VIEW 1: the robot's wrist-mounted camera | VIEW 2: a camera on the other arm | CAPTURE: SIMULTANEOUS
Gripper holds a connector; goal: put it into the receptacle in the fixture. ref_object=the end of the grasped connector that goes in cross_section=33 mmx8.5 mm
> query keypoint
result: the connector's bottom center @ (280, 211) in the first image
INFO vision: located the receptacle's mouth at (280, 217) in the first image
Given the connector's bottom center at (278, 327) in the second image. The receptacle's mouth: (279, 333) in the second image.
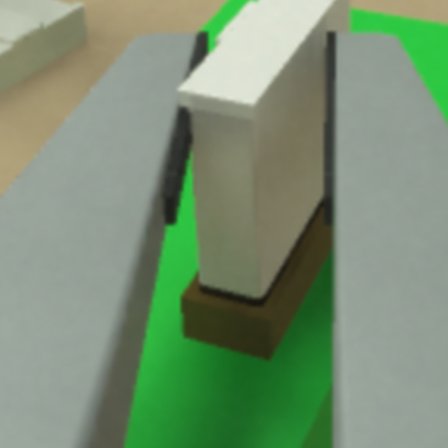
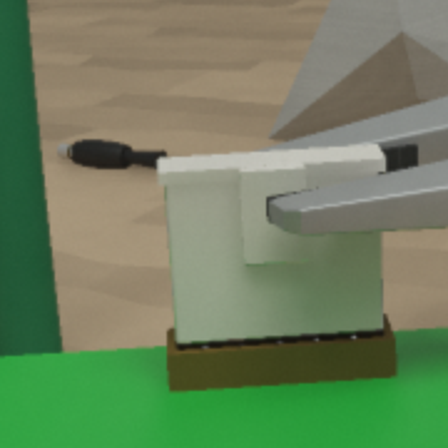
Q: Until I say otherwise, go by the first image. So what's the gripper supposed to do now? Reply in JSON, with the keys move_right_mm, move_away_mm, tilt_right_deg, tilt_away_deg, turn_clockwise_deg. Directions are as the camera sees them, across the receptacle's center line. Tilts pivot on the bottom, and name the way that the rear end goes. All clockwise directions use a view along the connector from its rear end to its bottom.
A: {"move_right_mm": 0.0, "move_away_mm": 0.0, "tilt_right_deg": 0, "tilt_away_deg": 0, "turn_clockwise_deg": 0}
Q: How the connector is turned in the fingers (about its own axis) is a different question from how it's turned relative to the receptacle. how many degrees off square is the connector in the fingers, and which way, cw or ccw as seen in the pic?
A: 19° cw
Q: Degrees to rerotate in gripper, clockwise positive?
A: -19°
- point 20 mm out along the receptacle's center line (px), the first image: (277, 88)
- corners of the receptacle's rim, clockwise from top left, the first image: (296, 143), (352, 155), (261, 309), (195, 291)
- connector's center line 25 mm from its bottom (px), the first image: (276, 46)
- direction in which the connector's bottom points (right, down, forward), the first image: [0.00, 0.90, 0.44]
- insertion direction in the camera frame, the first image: [0.00, 0.90, 0.44]
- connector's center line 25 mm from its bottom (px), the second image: (270, 177)
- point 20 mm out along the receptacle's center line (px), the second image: (272, 214)
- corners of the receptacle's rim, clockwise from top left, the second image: (176, 330), (378, 317), (385, 336), (175, 350)
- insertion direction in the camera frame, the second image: [0.05, 0.95, 0.31]
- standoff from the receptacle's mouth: 1.1 mm
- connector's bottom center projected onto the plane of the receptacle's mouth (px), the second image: (279, 333)
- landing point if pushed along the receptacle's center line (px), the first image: (280, 217)
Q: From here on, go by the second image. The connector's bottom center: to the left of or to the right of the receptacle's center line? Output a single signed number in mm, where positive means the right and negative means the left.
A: 0.0
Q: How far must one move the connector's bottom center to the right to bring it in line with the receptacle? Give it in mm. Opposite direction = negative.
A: 0.0
